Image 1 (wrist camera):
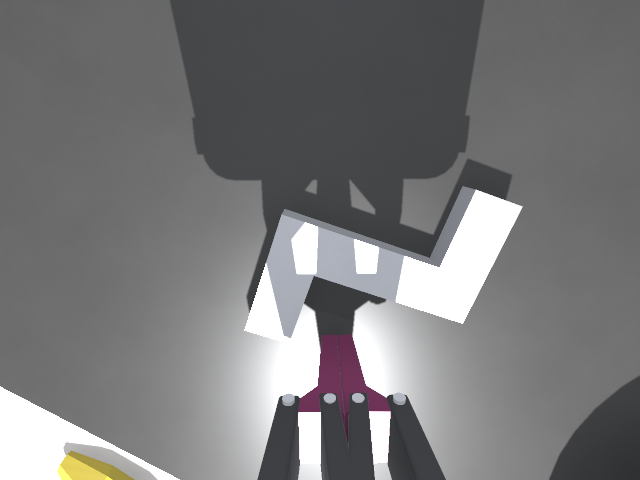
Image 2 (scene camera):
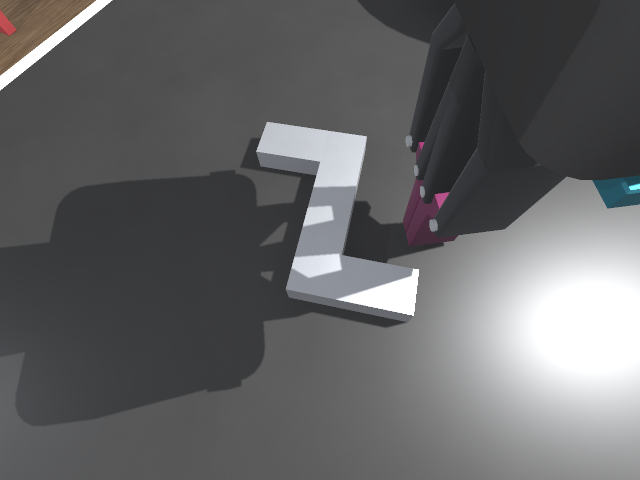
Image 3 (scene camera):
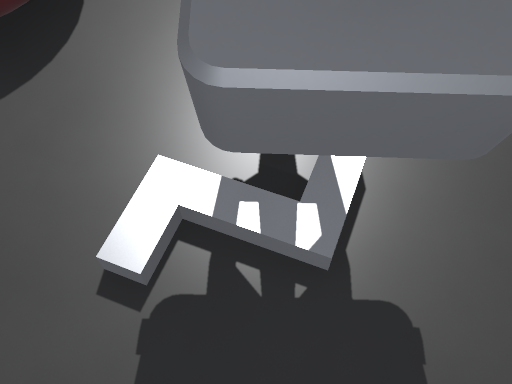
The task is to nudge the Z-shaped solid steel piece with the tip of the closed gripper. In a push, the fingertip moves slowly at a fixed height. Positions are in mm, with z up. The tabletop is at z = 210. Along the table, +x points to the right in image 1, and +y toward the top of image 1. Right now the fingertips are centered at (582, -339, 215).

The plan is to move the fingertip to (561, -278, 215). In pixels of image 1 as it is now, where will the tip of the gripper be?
(292, 240)

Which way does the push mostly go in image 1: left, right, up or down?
up

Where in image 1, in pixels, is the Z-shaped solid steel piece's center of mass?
(374, 266)

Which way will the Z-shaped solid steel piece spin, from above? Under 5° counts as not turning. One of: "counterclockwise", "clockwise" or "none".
clockwise
